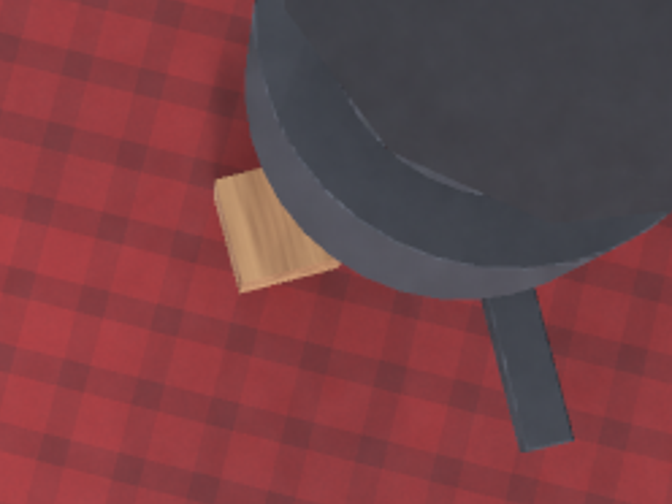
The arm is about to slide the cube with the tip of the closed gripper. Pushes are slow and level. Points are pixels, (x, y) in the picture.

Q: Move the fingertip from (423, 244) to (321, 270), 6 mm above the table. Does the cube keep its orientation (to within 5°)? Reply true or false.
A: false
